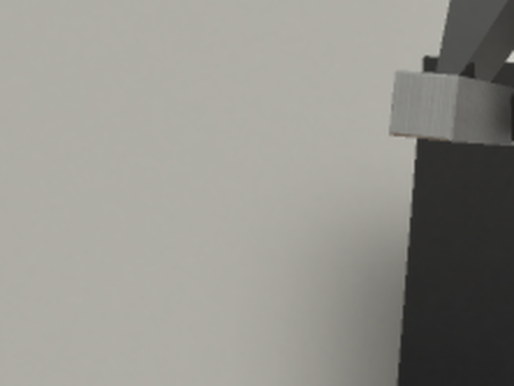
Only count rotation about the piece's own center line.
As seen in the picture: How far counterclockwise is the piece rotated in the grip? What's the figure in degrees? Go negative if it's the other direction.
-2

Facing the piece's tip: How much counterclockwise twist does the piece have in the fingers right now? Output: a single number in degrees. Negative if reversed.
-2
